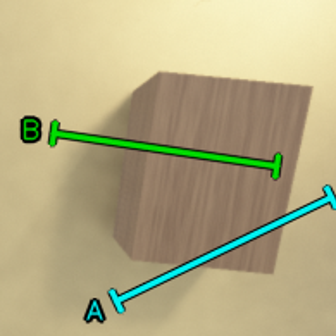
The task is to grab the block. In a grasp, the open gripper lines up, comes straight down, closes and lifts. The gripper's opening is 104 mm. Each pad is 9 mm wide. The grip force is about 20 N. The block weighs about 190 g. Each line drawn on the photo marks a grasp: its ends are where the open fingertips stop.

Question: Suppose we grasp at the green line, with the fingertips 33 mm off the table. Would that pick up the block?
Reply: Yes
